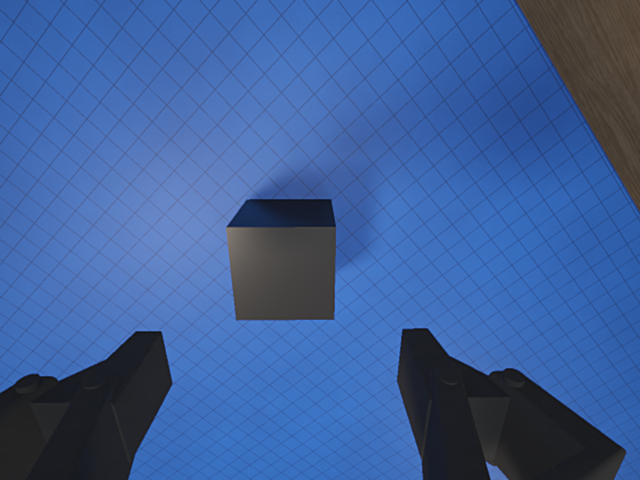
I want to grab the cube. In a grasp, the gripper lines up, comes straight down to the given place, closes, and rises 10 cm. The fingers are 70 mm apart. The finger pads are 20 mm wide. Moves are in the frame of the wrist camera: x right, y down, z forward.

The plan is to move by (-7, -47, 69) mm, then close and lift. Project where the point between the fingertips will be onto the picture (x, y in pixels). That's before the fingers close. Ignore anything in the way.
(284, 217)

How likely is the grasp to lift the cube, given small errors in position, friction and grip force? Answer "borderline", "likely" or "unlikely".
likely
